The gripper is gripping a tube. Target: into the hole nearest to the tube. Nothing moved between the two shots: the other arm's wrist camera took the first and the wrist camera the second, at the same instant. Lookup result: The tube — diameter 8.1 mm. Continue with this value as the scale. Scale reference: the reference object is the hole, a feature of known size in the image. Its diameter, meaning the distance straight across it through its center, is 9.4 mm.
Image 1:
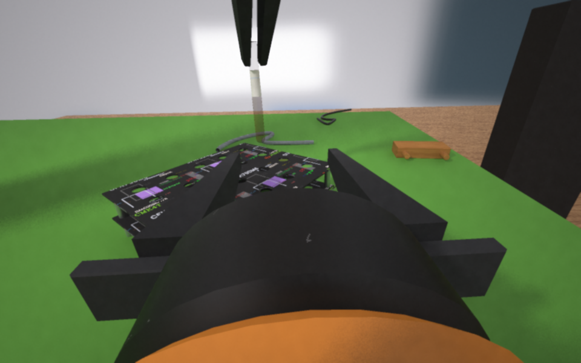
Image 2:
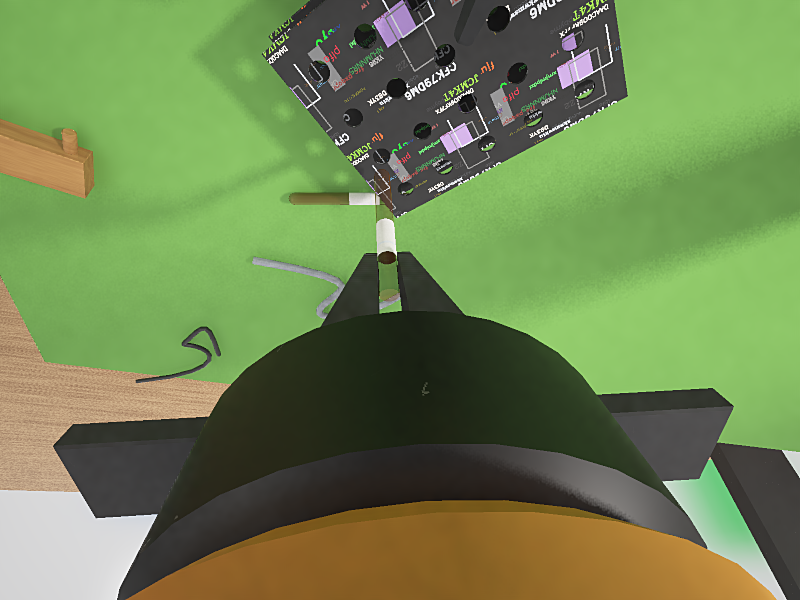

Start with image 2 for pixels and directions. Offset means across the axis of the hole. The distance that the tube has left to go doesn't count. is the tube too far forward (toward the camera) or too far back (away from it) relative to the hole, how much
too far back, 3.1 mm
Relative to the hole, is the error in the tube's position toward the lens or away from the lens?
Away from the lens
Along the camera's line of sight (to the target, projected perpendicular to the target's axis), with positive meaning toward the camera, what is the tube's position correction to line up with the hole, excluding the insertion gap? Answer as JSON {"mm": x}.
{"mm": 3.1}
